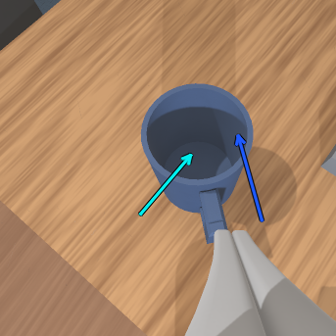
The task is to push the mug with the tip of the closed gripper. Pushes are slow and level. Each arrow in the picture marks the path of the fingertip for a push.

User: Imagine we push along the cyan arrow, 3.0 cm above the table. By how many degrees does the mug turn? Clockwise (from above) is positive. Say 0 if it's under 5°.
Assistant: 35
